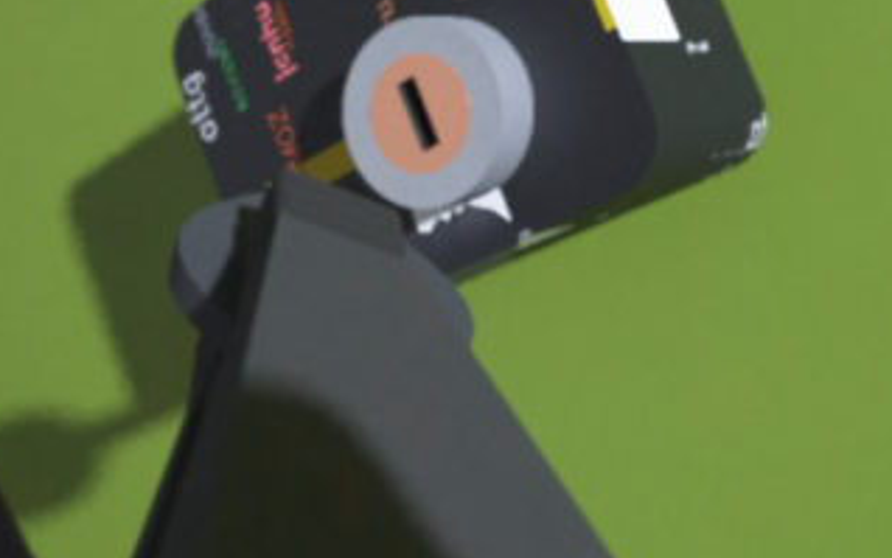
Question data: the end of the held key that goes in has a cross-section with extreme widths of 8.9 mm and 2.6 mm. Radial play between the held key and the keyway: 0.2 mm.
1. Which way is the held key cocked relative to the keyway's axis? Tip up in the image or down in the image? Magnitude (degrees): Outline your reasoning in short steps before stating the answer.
Tip at (497, 224)
30 mm back along its center line: (340, 287)
If it were straight, that would be at (337, 261)
The difference has a component of 26.4 px down in the image
At about 10.38 px/mm, that's 26.4 / 10.38 = 2.5 mm
Its tail end leans asin(2.5 / 30) = 5° that way, so its tip points up in the image
Final answer: Up, 5 degrees

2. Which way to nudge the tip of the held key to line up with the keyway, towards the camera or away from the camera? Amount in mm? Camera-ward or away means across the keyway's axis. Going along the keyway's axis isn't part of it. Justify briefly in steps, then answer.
Tip at (497, 224), keyway at (418, 114)
Gap along the axis ≈ 3.7 mm
Pushed straight in, it lands at (514, 220)
Its miss has a component of 80.2 px towards the camera
Scale that way ≈ 7.1 px/mm
Offset = 80.2 / 7.1 = 11.3 mm
Final answer: Away, 11.3 mm

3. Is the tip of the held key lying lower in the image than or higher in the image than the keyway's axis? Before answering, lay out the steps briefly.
Tip at (497, 224), keyway at (418, 114)
Gap along the axis ≈ 3.7 mm
Pushed straight in, it lands at (514, 220)
Its miss has a component of 119.9 px down in the image
Scale that way ≈ 8.31 px/mm
Offset = 119.9 / 8.31 = 14.4 mm
Final answer: Lower

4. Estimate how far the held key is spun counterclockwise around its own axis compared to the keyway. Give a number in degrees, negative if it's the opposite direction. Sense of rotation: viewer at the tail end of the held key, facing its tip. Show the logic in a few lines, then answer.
Across its tip, its midline runs from (488, 218) to (506, 231)
Matched to the keyway, that would run from (493, 214) to (502, 235)
So it's rolled about 34° counterclockwise
Final answer: +34
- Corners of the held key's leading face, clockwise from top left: (493, 209), (511, 222), (502, 240), (484, 227)
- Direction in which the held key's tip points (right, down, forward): [0.63, -0.24, 0.74]
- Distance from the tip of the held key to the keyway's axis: 18.3 mm
